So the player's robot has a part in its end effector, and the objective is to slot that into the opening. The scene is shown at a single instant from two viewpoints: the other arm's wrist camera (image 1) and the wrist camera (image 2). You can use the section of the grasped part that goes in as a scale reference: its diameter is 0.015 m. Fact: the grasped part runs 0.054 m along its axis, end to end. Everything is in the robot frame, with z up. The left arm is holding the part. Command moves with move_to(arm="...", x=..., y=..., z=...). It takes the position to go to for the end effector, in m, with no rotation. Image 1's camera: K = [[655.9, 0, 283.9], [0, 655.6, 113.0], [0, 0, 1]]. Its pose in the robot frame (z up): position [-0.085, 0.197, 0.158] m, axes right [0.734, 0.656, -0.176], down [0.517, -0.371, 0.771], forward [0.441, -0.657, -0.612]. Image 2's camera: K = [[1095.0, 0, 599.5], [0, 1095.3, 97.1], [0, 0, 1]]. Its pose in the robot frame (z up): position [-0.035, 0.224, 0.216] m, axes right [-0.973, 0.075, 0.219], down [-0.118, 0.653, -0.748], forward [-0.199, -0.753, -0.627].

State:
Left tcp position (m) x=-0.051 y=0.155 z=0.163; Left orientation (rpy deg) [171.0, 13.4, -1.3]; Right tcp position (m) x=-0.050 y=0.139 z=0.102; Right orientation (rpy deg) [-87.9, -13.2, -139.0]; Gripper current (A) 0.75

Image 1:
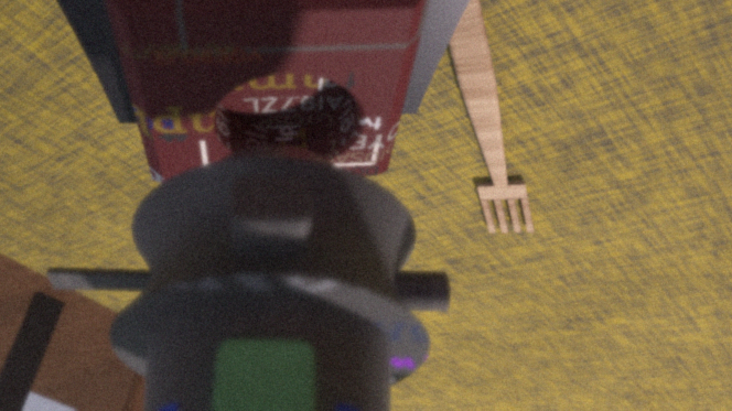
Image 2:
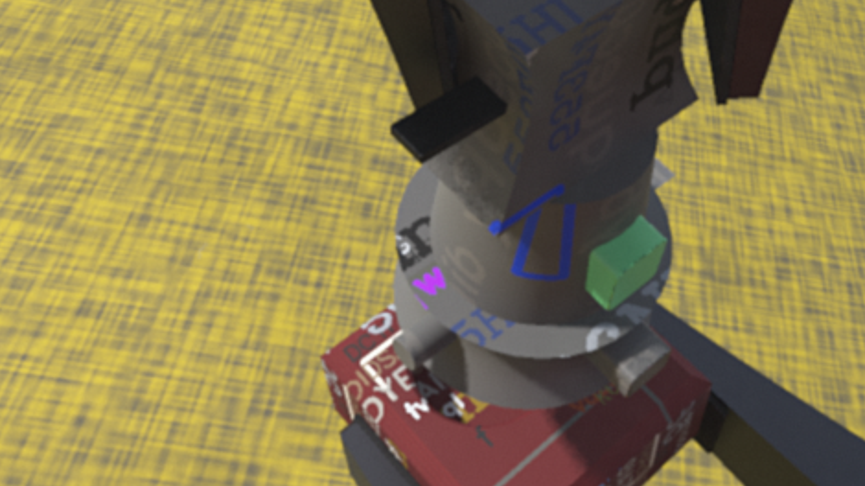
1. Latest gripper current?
0.75 A
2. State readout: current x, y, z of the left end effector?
x=-0.051 y=0.155 z=0.163
